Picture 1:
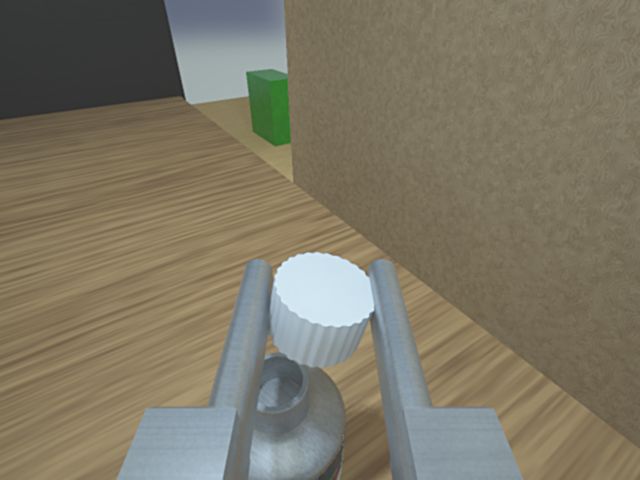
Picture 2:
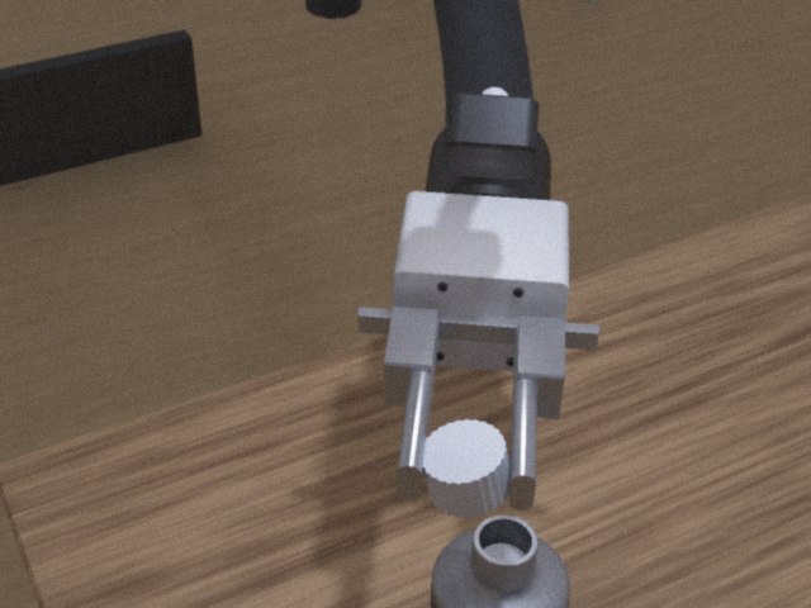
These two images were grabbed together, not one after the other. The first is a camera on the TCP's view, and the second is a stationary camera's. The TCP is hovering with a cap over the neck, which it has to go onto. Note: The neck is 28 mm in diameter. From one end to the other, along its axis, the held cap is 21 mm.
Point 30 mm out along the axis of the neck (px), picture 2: (510, 493)
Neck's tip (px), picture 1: (275, 379)
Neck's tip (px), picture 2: (505, 539)
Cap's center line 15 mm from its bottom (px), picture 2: (464, 460)
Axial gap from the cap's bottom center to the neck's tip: 34 mm

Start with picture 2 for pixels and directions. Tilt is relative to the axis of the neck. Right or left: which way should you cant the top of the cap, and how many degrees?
Right, 12 degrees

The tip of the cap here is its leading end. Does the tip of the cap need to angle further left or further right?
Further left
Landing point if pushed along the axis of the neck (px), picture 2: (466, 537)
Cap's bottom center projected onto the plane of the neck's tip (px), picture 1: (315, 378)
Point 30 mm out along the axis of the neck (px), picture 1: (269, 334)
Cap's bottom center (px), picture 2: (470, 485)
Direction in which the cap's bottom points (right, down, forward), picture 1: [-0.20, 0.80, 0.57]
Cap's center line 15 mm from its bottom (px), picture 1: (322, 297)

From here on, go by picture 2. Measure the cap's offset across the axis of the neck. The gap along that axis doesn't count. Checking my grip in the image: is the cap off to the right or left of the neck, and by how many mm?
Left, 17 mm
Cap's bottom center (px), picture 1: (314, 325)
